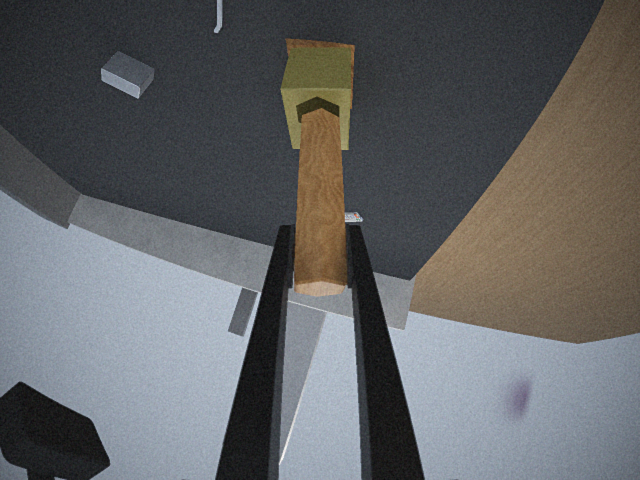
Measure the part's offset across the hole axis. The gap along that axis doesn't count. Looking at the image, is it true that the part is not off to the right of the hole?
No
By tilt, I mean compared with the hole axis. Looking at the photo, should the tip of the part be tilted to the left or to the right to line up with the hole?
To the right.
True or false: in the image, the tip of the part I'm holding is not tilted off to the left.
False
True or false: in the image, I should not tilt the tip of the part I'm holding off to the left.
True
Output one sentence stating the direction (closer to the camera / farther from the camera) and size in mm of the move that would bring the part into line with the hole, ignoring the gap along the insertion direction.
Move it 4.2 mm closer to the camera.
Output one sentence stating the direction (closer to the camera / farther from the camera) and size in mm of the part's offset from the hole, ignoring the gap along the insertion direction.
The part is 4.2 mm farther from the camera.
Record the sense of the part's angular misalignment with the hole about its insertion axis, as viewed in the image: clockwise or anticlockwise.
clockwise
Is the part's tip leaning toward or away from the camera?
It's leaning away from the camera.
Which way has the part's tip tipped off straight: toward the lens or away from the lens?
Away from the lens, by 5.5°.
